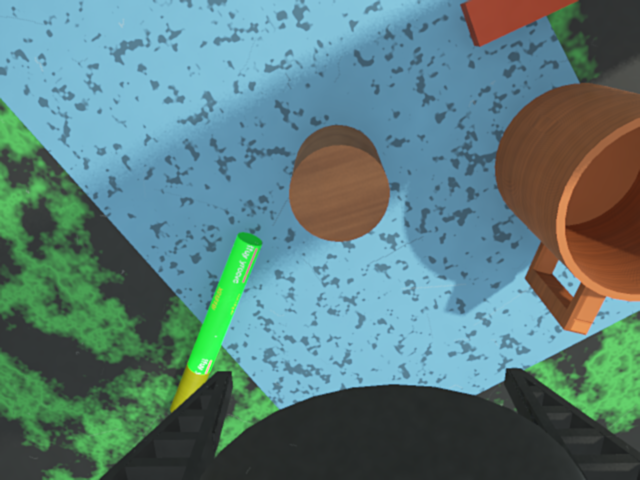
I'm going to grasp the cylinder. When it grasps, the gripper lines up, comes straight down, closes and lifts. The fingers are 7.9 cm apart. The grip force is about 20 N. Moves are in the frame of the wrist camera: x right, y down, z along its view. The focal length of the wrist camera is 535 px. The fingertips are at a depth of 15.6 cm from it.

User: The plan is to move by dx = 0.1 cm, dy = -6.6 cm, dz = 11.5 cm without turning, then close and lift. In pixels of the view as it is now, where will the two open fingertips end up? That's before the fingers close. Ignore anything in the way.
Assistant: (272, 190) and (428, 187)

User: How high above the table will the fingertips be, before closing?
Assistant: 4.6 cm

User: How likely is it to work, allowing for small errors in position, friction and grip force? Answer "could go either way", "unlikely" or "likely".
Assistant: likely

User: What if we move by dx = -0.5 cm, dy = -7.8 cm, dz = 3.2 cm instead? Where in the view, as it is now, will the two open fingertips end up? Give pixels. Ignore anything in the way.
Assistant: (232, 133) and (458, 128)

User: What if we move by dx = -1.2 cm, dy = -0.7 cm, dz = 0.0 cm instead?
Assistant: (190, 355) and (461, 352)

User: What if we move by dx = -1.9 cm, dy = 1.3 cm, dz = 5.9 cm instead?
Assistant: (209, 372) and (406, 370)

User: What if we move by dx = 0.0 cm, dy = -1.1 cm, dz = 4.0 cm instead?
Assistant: (250, 320) and (466, 317)

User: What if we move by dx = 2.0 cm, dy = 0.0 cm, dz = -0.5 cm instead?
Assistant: (301, 383) and (583, 380)

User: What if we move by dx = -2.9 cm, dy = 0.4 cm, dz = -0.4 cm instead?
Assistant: (128, 395) and (406, 393)

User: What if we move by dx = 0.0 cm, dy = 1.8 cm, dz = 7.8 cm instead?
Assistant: (261, 373) and (442, 371)
